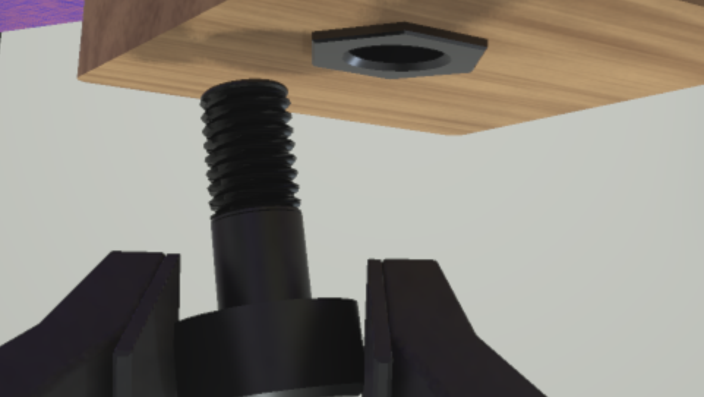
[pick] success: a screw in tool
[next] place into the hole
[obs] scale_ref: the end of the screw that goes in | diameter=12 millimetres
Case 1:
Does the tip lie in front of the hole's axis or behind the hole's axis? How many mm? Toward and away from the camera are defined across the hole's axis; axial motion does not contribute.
0.6 mm in front
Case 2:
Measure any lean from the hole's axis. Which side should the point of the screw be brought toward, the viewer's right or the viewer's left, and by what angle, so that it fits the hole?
The viewer's right, 9°
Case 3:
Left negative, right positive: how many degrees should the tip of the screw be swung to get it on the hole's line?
9°
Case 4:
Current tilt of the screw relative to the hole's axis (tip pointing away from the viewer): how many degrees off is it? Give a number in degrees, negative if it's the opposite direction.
6
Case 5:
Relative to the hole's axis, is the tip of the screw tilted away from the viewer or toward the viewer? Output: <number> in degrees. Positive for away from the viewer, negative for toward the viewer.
6
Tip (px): (244, 92)
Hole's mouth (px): (396, 58)
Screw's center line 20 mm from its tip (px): (259, 242)
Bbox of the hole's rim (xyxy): [348, 46, 444, 69]
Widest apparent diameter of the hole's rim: 96 px
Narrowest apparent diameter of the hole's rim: 23 px
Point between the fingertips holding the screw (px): (272, 336)
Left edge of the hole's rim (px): (348, 56)
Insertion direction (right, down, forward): [0.02, -0.97, 0.24]
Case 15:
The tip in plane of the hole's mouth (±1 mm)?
No
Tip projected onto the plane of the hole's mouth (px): (246, 51)
